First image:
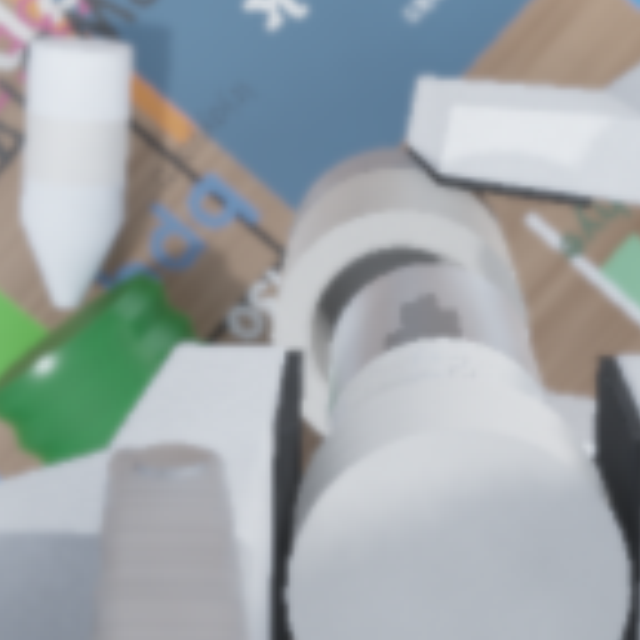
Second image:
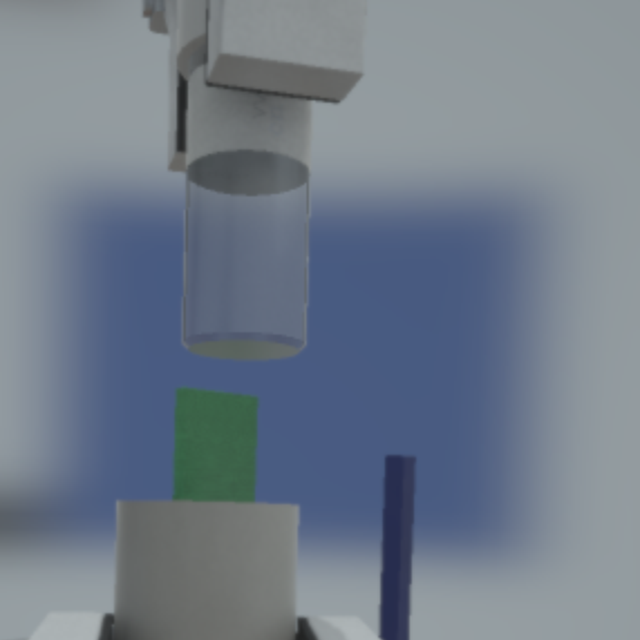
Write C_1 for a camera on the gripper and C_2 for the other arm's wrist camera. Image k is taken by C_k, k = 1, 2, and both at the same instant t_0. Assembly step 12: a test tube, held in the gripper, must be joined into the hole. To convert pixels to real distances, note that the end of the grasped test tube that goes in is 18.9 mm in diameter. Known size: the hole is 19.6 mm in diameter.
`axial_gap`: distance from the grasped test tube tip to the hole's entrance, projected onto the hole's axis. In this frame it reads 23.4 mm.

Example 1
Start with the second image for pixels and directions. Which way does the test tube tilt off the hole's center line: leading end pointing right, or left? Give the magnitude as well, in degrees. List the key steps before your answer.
Leading end at (243, 350)
30 mm back along its center line: (248, 155)
If it were straight, that would be at (248, 155)
The difference has a component of 0.1 px right
At about 6.55 px/mm, that's 0.1 / 6.55 = 0.0 mm
Its rear end leans asin(0.0 / 30) = 0° that way
=> 0 degrees

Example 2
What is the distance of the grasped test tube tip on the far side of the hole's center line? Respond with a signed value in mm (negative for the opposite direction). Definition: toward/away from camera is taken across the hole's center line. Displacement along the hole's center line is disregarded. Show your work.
The second image: leading end at (243, 350), hole at (207, 503)
The first image: leading end at (429, 357), hole at (400, 336)
Let g be the gap along the axis, d the offset away from the second image's camera, and s the offset to the right in the second image
s ≈ 4.9 mm
In the second image it looks 23.5 mm out along the axis: 1.0 g - 0.02 d = 23.5
In the first image it looks 2.7 mm across the axis (right is positive): -0.95 d + 0.3 s = 2.7
Solving: g = 23.5 mm, d = -1.3 mm
=> -1.3
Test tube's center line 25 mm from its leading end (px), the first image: (440, 443)
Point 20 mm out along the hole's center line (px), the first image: (403, 391)
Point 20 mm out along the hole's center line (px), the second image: (211, 373)
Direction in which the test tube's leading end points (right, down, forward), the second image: [-0.03, 1.00, -0.01]
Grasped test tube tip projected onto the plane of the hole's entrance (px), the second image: (239, 503)
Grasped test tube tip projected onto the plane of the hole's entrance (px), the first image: (423, 296)

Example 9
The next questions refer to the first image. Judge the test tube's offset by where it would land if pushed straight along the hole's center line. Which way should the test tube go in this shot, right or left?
It should go left.

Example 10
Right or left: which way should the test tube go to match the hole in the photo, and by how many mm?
Left, 2.8 mm
